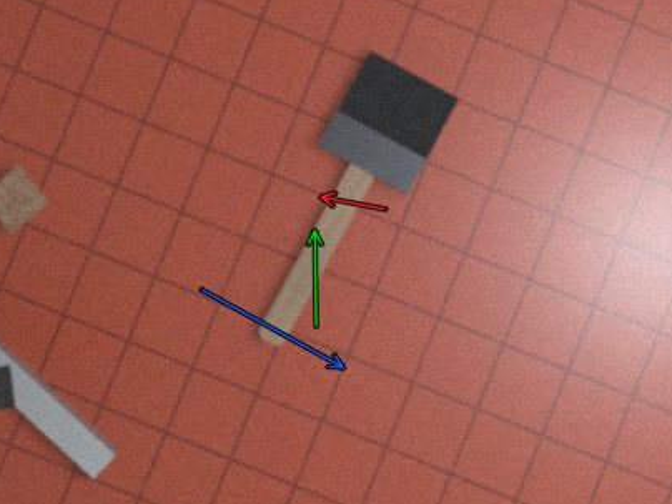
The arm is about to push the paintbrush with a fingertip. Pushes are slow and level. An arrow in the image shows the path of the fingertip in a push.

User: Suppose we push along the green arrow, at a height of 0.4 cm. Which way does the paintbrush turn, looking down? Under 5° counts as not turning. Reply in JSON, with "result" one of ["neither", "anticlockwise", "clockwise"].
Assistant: {"result": "clockwise"}
